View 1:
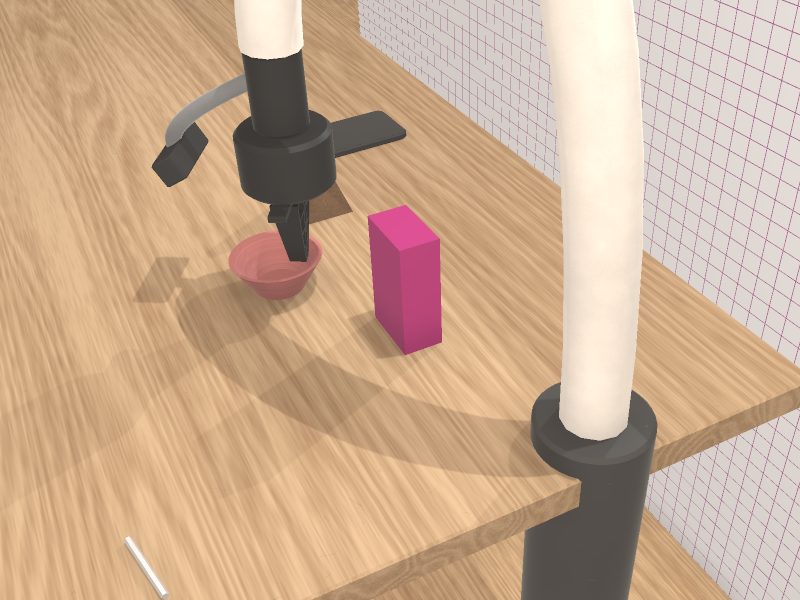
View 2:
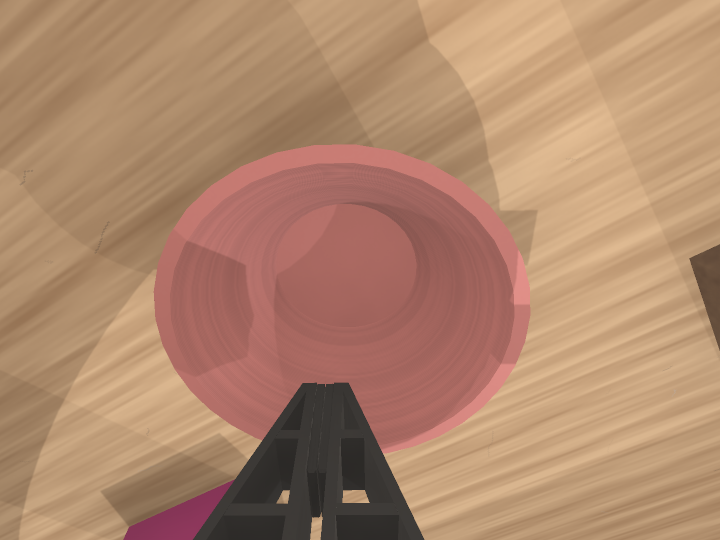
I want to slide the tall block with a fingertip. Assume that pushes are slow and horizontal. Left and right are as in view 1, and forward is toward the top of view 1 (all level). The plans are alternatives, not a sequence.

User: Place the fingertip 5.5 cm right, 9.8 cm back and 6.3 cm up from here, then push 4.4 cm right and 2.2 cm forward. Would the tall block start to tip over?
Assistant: Yes.

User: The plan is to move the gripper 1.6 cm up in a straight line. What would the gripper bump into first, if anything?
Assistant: Nothing
